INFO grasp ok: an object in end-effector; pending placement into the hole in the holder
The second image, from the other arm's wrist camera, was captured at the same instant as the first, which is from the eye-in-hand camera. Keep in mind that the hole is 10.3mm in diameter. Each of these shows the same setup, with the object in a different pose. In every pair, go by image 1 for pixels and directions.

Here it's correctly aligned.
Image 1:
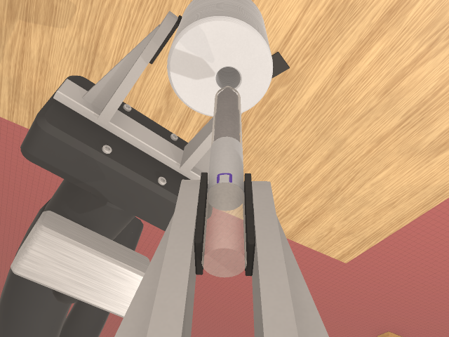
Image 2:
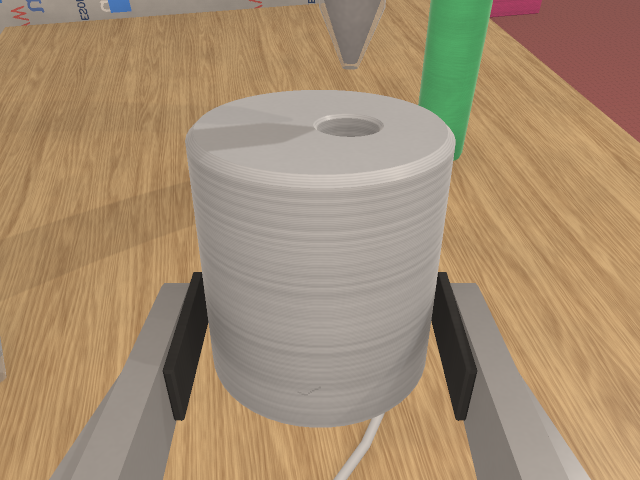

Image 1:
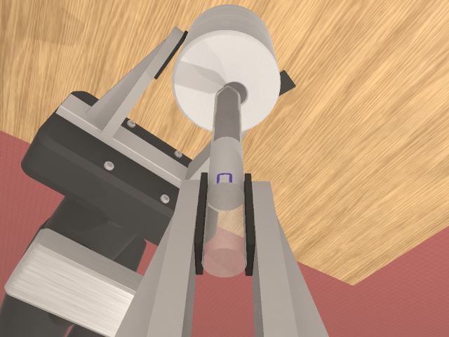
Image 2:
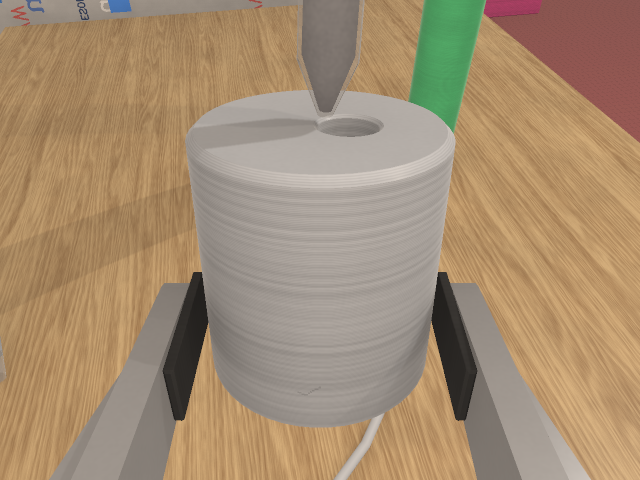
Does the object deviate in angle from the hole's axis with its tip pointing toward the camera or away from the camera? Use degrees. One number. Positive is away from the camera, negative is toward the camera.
-3
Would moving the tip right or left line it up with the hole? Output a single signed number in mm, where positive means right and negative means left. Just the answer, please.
2.6
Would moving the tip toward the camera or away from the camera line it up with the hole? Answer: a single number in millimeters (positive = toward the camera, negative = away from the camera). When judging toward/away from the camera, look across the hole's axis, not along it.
-2.9
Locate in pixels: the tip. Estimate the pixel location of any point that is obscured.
(227, 88)

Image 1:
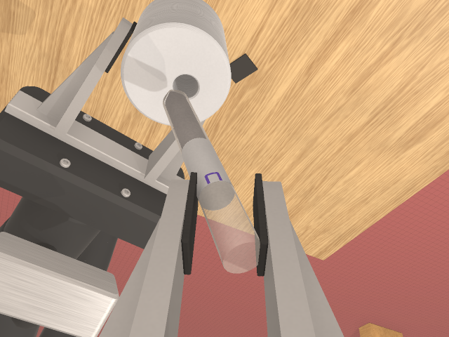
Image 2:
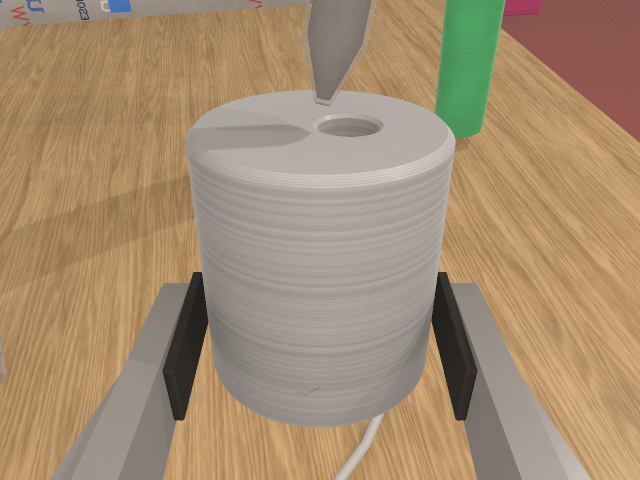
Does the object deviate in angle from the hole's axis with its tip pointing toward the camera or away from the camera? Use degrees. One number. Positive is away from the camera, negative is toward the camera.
2
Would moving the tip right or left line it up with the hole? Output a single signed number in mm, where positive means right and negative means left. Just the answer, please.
5.3
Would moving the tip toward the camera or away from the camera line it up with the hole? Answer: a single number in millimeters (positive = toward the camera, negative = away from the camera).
0.9
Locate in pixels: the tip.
(171, 92)

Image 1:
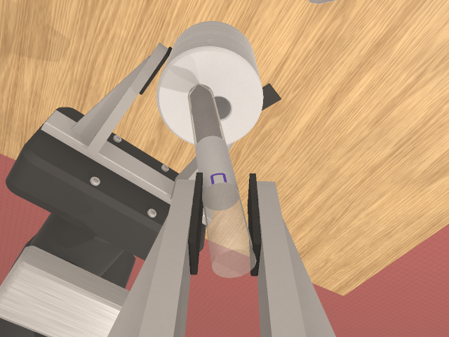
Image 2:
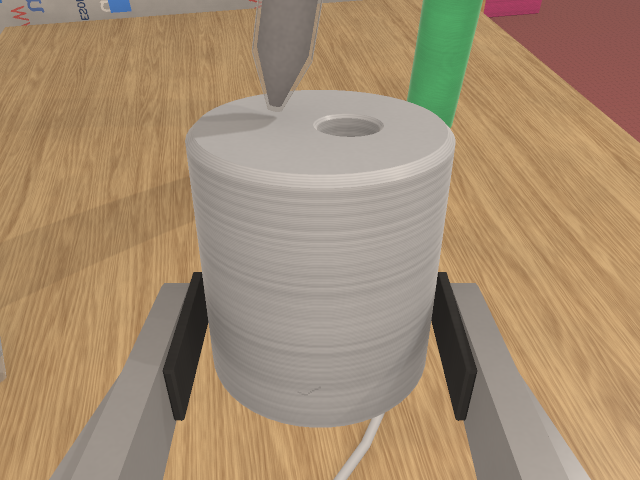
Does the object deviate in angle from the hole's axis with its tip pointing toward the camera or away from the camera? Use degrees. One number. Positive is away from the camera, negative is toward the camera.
-5
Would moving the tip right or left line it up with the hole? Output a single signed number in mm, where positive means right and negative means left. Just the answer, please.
8.5
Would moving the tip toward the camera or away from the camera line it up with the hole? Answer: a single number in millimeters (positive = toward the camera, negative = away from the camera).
-9.4
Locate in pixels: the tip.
(198, 86)

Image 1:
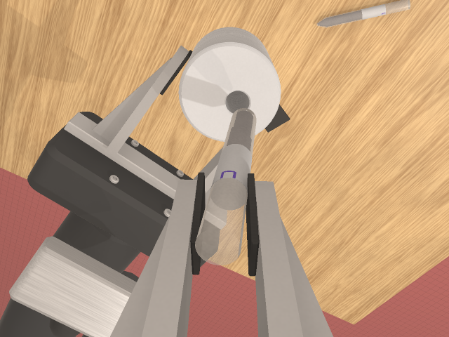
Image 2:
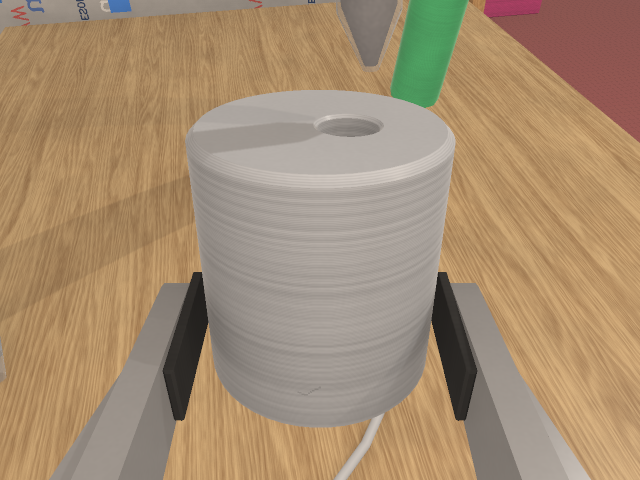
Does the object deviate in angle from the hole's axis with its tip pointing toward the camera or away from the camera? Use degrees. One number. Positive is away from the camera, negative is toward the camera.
1
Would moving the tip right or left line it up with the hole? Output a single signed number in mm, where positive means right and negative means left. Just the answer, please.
-3.0
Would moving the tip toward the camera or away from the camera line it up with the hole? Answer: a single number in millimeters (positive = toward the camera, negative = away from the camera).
1.6
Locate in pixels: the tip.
(245, 112)

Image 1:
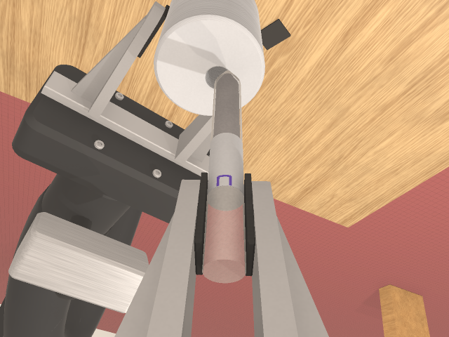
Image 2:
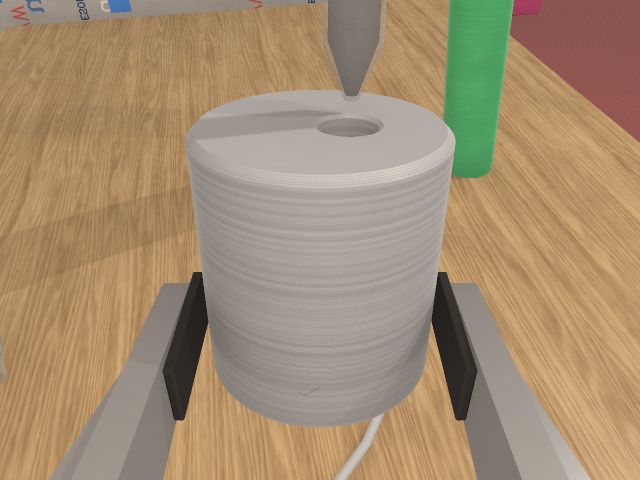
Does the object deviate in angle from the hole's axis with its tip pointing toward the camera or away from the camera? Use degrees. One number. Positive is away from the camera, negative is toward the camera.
0
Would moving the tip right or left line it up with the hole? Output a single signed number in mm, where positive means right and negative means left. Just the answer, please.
-3.7
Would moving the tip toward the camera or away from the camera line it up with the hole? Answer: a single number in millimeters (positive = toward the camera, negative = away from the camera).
-4.1
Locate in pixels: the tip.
(227, 73)
